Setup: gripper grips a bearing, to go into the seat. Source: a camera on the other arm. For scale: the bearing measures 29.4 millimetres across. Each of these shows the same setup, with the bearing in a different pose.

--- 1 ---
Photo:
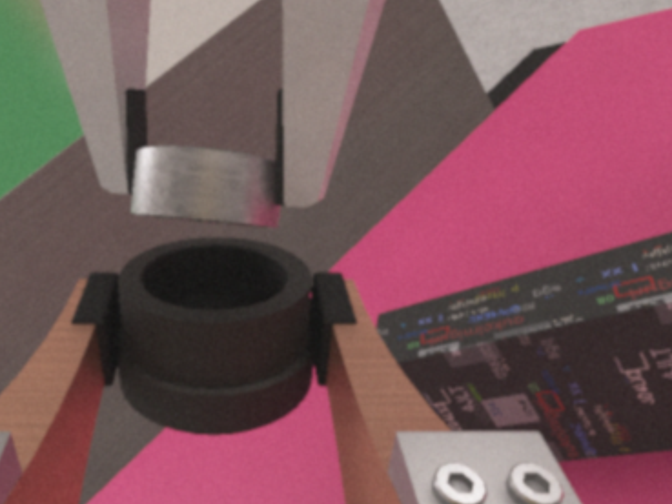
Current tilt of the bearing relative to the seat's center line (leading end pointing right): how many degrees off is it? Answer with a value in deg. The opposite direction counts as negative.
-6.5
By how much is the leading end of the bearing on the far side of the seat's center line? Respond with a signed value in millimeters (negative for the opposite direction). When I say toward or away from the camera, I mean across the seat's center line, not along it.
1.0
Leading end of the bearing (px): (204, 220)
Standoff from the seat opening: 11.1 mm

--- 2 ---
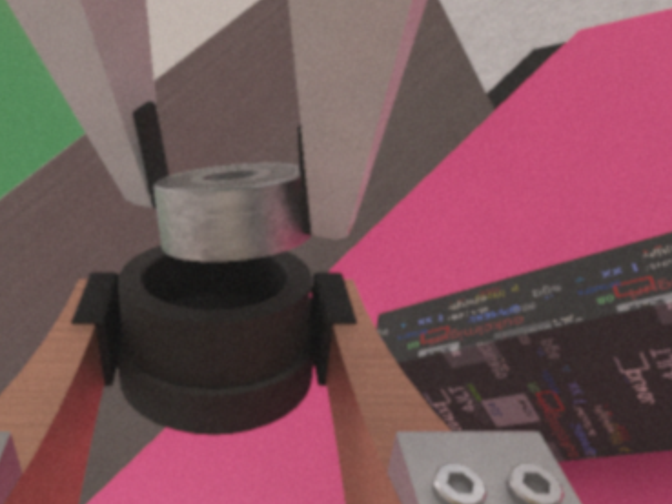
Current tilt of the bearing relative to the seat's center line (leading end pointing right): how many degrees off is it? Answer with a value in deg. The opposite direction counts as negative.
5.4
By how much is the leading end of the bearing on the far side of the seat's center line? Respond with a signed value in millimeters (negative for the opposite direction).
-2.2
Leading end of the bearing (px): (236, 237)
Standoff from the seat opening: 8.8 mm

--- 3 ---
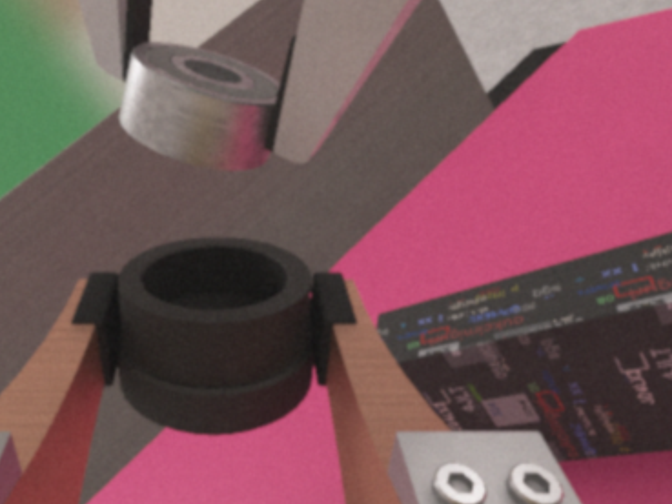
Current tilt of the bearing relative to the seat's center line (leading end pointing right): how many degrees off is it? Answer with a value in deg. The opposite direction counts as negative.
-16.1
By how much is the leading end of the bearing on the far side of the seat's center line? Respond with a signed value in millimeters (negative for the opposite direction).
3.3
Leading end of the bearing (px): (195, 133)
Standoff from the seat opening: 28.3 mm

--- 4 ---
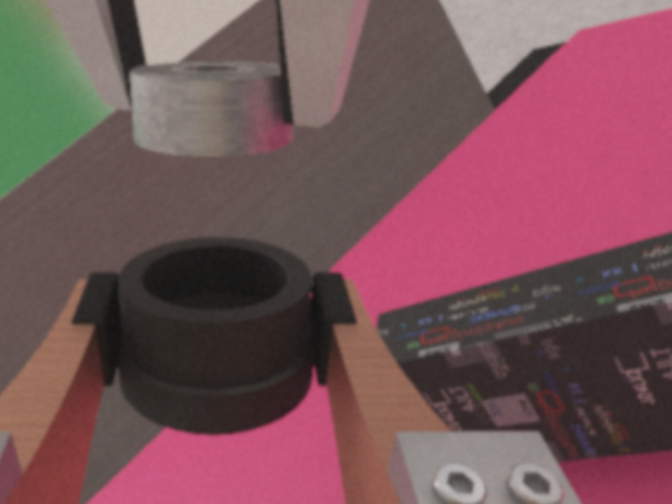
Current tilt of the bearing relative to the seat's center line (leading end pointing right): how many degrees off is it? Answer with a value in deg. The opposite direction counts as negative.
0.0
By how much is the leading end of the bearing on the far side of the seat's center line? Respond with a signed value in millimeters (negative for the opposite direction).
-0.1
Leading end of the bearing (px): (213, 137)
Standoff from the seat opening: 28.3 mm

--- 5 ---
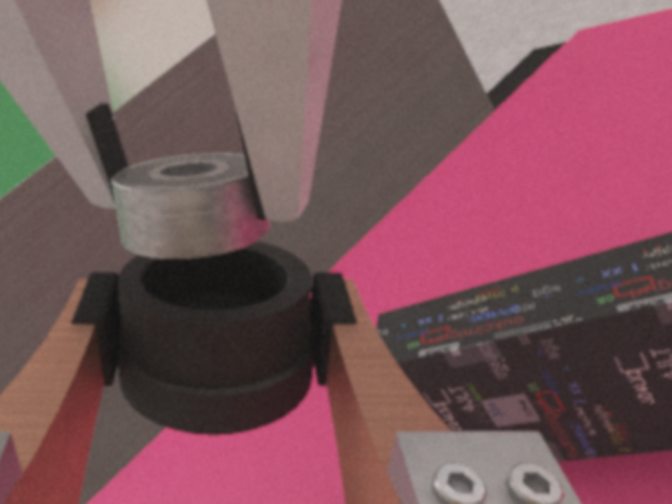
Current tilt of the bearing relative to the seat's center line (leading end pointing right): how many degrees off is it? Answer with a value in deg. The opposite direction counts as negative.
4.7
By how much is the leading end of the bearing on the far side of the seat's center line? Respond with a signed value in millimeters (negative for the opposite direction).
-0.4
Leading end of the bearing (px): (195, 230)
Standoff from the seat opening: 9.8 mm

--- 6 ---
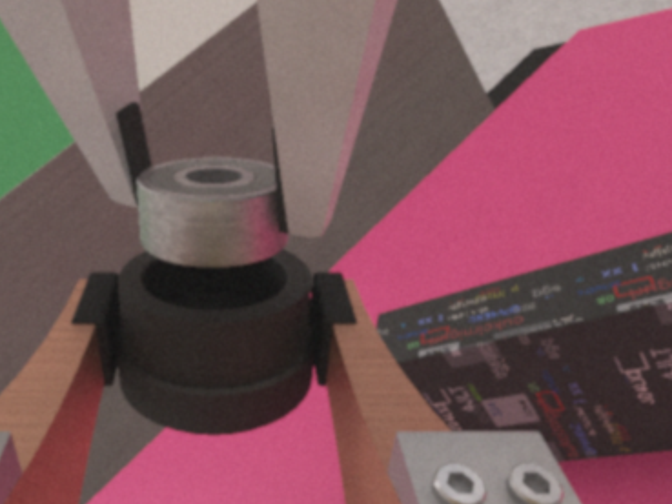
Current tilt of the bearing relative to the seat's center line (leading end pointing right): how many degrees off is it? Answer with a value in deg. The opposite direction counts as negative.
0.0
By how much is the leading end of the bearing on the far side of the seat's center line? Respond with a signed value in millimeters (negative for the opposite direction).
0.0
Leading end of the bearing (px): (214, 235)
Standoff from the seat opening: 8.3 mm

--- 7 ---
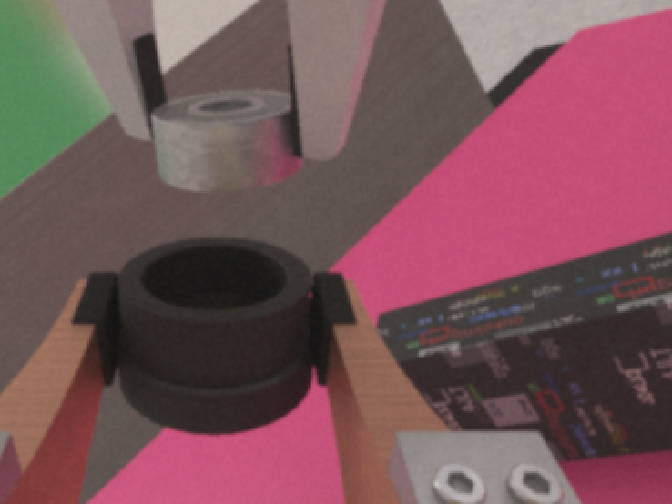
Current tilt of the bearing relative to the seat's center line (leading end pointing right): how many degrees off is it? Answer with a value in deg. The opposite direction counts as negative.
4.8
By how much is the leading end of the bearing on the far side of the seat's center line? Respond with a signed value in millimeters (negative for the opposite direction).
7.8
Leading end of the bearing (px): (231, 165)
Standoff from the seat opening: 20.6 mm

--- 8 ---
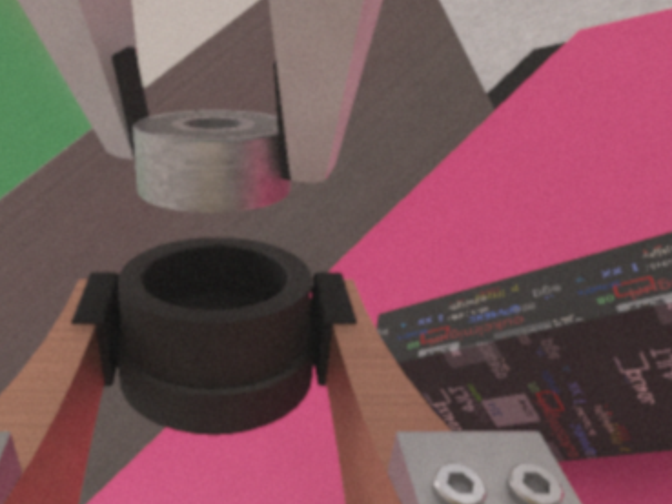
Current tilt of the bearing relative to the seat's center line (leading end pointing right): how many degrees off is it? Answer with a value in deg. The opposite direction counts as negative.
0.0
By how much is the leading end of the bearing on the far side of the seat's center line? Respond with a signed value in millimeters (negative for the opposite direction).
0.0
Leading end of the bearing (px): (214, 187)
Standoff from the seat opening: 18.5 mm
